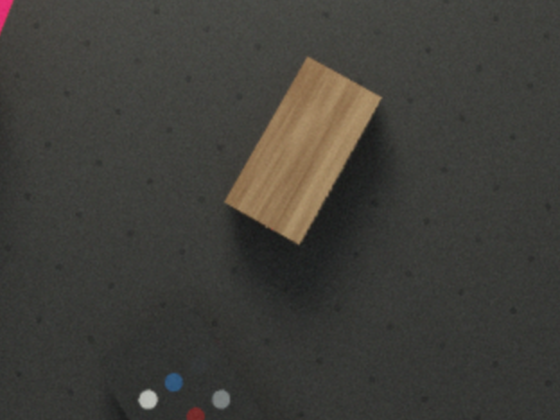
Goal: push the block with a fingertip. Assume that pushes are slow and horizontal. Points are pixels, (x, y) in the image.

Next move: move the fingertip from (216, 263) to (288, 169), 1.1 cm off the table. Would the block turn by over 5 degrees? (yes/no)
no
